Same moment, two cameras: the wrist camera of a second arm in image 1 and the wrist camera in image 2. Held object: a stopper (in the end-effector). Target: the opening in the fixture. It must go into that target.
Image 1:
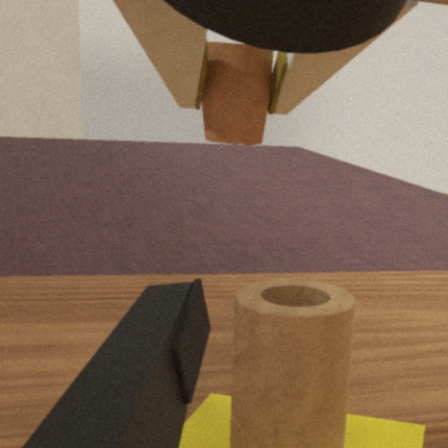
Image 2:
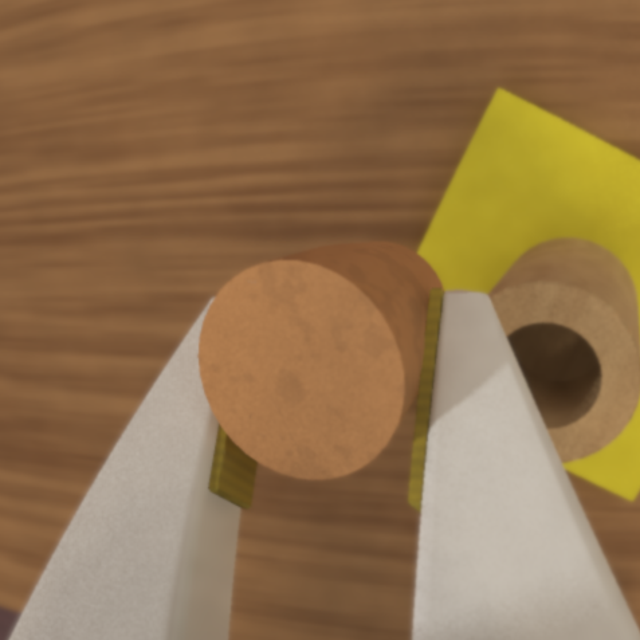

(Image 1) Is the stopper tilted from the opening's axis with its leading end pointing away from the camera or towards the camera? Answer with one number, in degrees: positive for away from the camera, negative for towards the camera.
-0.4
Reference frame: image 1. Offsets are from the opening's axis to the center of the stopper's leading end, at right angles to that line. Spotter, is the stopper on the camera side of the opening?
No
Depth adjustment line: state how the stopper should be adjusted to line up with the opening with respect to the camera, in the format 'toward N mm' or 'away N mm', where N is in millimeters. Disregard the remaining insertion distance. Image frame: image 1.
toward 18.0 mm
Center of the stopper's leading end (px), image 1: [233, 141]
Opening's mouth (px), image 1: [295, 295]
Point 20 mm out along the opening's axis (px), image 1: [299, 224]
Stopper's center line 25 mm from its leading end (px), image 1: [236, 48]
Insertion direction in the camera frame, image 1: [-0.08, 0.96, 0.26]
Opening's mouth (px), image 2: [545, 376]
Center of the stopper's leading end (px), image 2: [383, 307]
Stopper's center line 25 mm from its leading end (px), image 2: [299, 371]
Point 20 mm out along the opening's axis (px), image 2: [532, 420]
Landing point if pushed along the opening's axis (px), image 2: [454, 253]
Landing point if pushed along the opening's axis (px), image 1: [230, 274]
